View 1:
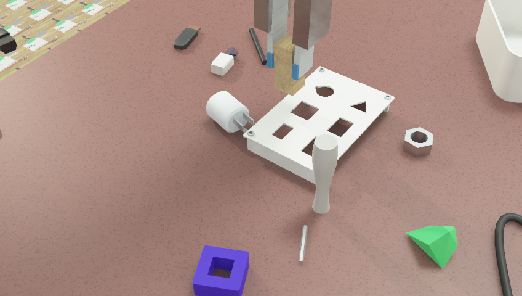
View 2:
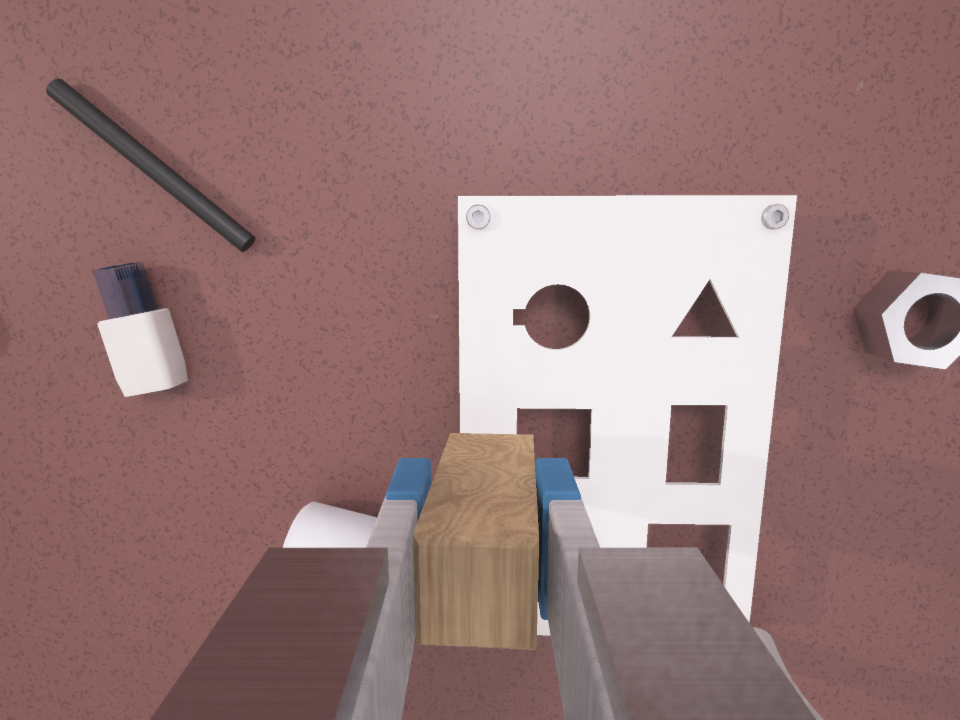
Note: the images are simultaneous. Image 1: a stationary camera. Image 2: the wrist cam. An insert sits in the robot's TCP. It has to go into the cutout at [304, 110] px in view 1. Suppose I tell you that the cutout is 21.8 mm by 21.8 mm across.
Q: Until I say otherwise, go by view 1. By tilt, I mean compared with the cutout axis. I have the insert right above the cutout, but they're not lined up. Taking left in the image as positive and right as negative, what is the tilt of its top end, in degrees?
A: 1.8°
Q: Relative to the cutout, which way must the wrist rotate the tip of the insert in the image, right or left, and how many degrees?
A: Left, 1.8 degrees
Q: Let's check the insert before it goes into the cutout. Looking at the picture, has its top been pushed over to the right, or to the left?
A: Left
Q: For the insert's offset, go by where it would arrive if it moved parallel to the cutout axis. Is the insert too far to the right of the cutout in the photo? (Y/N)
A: N
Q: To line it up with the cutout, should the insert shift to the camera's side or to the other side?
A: the camera's side
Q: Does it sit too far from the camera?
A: Yes.
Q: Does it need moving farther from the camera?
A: No.
